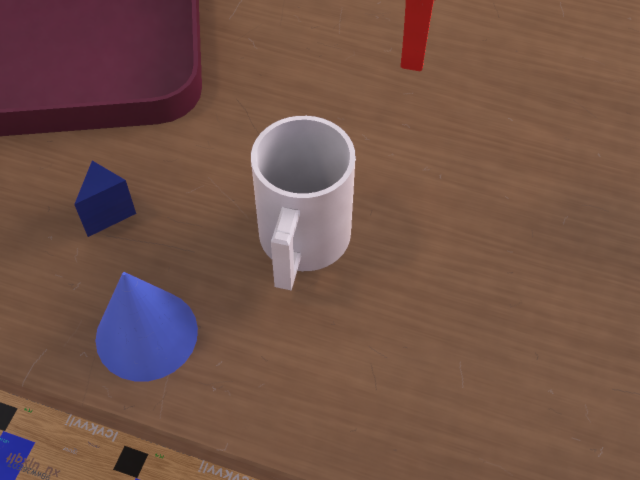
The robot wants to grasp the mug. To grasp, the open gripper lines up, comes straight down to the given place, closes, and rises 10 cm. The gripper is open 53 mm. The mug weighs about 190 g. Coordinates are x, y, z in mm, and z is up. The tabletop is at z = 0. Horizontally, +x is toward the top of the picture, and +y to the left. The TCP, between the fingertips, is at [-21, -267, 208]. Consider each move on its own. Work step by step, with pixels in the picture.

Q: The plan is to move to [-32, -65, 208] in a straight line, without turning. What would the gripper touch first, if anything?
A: Path of the gripper's tip: [419, 32] to [44, 46]
Height above the table: 208 mm to 208 mm
Nothing is in the way.
Answer: Nothing

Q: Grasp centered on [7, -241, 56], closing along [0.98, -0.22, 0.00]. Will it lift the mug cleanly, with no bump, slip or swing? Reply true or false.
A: Open fingertips: [352, 192] and [367, 134]
Their height above the table: 56 mm
Way in: a finger hits the mug at [353, 163].
Answer: false

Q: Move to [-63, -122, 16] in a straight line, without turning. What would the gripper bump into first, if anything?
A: Path of the gripper's tip: [419, 32] to [190, 276]
Height above the table: 208 mm to 16 mm
After 162 mm, a finger hits the mug at [256, 164].
Answer: The mug

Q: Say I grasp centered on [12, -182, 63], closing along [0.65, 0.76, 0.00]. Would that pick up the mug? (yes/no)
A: Open fingertips: [248, 132] and [303, 171]
Their height above the table: 63 mm
Way in: clear.
The fingers overlap it by 28 mm from their tips.
Width at the pads: 5 mm
Once gripped, the pads press on it head-on.
Weight: about 190 g
Center of mass: [302, 207], 37 mm horizontally from the middle of where it's gripped
The pads can hold that.
Answer: yes

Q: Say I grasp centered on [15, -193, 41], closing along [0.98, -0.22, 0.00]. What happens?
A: Open fingertips: [283, 196] and [300, 139]
Their height above the table: 41 mm
Way in: clear.
The fingers overlap it by 51 mm from their tips.
Width at the pads: 11 mm
Once gripped, the pads press on it head-on.
Weight: about 190 g
Center of mass: [302, 207], 38 mm horizontally from the middle of where it's gripped
The pads can hold that.
Answer: It's held firmly, and lifts cleanly.

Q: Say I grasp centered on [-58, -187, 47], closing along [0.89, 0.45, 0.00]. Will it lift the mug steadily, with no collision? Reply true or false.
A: Open fingertips: [265, 219] and [298, 278]
Their height above the table: 47 mm
Way in: a finger hits the mug at [263, 176].
Answer: false

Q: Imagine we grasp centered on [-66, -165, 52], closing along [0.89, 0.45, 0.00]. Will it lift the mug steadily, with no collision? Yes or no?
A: Open fingertips: [231, 224] and [264, 285]
Their height above the table: 52 mm
Way in: clear.
Between the pads: nothing. They close 6 mm to the side of it.
Answer: No

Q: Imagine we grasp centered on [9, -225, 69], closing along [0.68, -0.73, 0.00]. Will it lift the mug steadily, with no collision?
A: Open fingertips: [308, 170] and [363, 130]
Their height above the table: 69 mm
Way in: clear.
The fingers overlap it by 23 mm from their tips.
Width at the pads: 3 mm
Once gripped, the pads press on it head-on.
Weight: about 190 g
Center of mass: [302, 207], 38 mm horizontally from the middle of where it's gripped
The pads can hold that.
Answer: Yes
